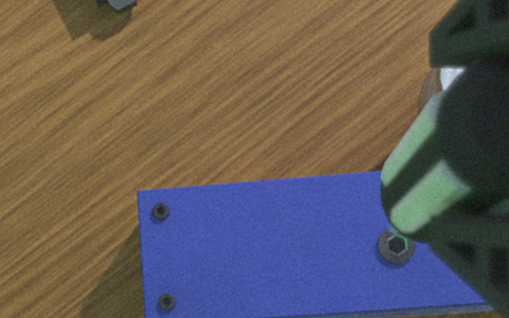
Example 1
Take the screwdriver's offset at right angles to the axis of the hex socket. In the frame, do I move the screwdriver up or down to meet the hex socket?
down
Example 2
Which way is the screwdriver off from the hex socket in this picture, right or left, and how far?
Left, 3 mm
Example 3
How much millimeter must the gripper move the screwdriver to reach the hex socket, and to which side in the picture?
3 mm to the right
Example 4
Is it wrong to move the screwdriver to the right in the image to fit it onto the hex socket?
No
